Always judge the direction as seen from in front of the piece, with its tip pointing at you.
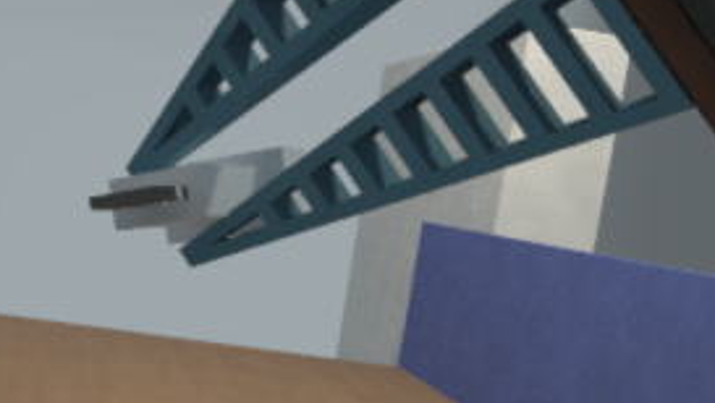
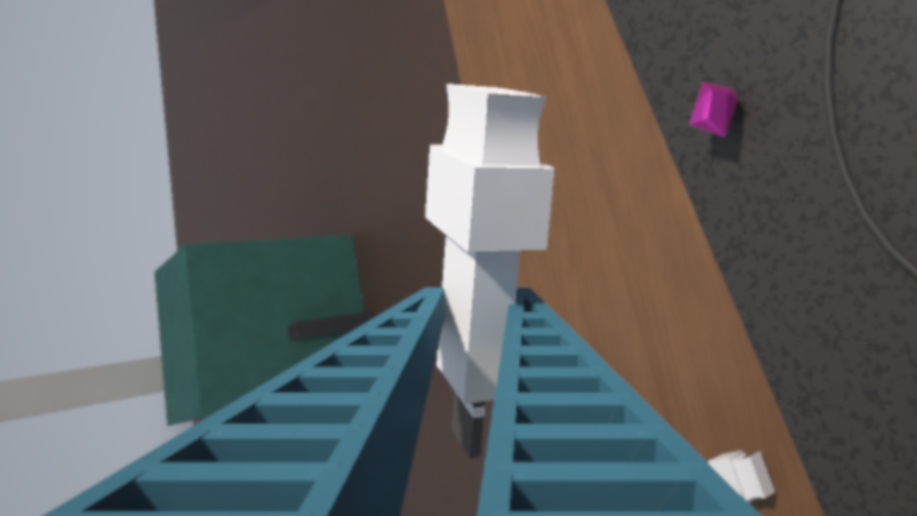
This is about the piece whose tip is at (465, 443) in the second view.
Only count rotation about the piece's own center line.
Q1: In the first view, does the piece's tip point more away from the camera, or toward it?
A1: Toward
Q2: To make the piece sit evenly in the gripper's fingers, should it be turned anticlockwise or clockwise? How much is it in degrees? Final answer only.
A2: Anticlockwise, 25°
